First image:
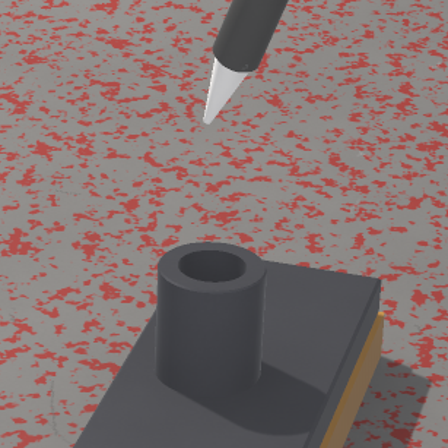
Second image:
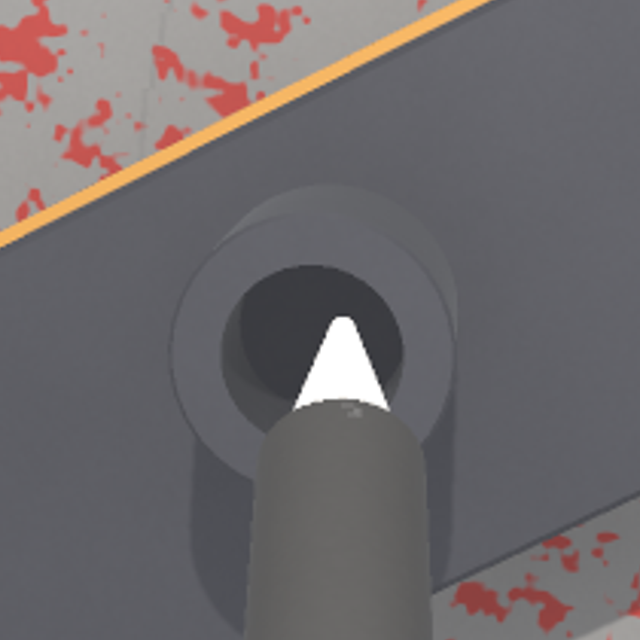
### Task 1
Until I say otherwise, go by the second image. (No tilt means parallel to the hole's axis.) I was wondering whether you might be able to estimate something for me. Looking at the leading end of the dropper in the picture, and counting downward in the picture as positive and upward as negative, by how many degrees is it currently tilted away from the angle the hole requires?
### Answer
-21°

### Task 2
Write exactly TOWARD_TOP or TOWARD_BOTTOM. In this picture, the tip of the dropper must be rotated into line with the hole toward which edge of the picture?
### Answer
TOWARD_BOTTOM

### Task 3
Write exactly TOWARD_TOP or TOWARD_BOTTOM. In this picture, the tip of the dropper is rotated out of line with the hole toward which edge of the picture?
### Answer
TOWARD_TOP

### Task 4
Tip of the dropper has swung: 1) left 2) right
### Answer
1

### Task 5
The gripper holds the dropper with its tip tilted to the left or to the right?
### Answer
The tip is tilted to the left.

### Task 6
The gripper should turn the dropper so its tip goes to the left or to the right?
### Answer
So the tip goes to the right.

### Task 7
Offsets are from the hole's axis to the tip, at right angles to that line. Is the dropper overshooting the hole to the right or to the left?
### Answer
right

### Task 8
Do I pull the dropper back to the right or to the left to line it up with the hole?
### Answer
left

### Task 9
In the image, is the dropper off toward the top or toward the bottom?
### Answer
Top

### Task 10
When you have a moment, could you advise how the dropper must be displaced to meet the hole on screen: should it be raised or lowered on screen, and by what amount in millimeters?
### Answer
Lowered, 7 mm

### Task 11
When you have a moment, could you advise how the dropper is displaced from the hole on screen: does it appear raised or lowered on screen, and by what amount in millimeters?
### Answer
Raised, 7 mm
